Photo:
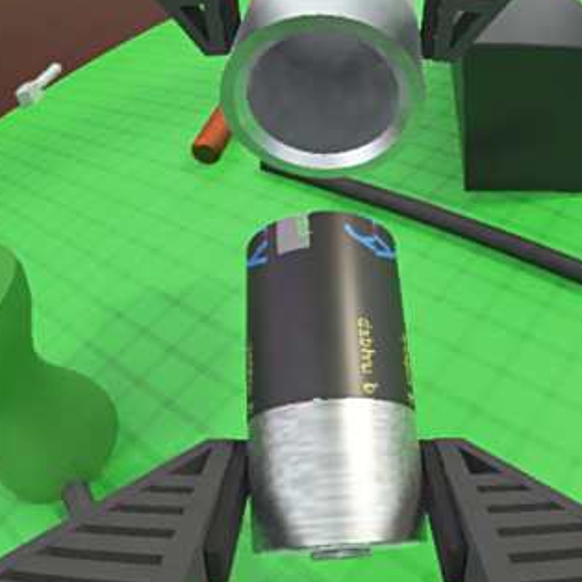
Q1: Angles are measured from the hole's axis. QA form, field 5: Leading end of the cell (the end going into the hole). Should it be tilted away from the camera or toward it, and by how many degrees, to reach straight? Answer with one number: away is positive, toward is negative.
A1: 8°
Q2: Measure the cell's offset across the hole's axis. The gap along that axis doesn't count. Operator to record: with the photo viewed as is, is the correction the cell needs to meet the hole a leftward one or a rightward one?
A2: Leftward
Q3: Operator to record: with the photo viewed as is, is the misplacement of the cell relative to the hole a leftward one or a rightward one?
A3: Rightward
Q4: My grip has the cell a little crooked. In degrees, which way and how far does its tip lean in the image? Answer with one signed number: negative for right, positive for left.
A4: 8°
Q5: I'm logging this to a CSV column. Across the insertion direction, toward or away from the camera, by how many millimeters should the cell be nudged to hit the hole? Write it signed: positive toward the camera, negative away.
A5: 15
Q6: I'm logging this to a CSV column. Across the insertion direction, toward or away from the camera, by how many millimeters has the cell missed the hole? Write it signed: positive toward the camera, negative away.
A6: -15
